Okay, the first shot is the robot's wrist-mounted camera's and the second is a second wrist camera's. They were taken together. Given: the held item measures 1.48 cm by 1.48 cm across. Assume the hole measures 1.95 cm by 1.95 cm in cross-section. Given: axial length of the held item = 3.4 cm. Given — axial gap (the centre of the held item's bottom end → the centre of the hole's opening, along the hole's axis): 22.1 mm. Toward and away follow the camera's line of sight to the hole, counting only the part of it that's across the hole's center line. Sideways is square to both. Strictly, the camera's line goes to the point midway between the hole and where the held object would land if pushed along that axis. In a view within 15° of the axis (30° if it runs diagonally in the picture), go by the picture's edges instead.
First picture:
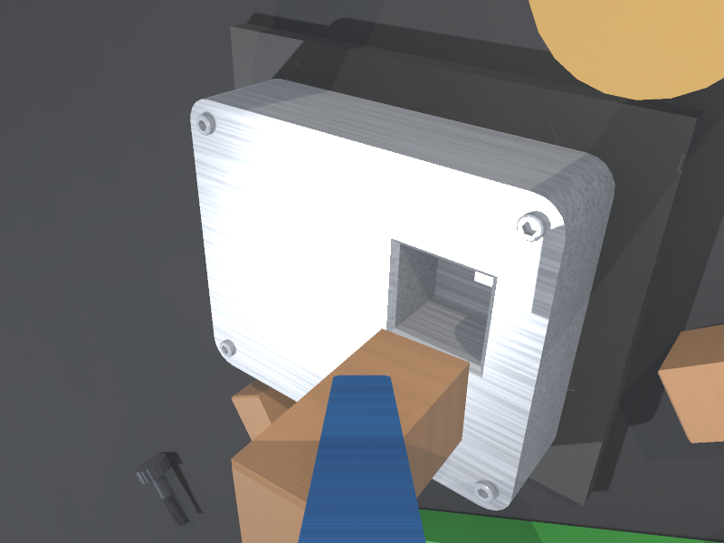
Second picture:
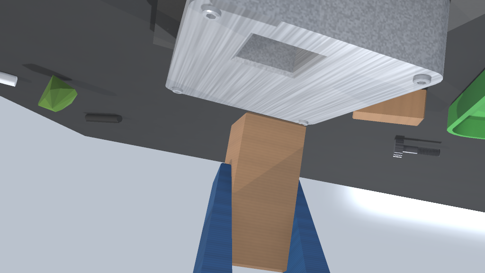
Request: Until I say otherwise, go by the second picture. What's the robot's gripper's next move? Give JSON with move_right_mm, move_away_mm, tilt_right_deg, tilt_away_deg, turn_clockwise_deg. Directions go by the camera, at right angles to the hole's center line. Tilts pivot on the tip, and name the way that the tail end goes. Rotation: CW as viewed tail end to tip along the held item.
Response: {"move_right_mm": -0.9, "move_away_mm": 11.2, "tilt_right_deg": -1, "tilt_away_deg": 2, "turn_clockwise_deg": 2}
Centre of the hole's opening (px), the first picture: [436, 307]
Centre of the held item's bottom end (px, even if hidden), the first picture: [423, 382]
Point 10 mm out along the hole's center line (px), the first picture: [407, 332]
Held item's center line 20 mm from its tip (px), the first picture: [347, 462]
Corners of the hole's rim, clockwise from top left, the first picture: [396, 246], [490, 280], [477, 369], [391, 330]
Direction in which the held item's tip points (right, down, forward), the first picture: [0.57, -0.41, 0.71]
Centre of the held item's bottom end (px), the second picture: [267, 123]
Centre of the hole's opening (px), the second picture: [275, 58]
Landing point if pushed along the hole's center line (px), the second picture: [281, 42]
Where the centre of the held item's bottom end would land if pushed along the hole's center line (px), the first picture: [491, 317]
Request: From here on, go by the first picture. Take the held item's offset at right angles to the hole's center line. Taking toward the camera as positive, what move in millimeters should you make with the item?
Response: -8.1 mm
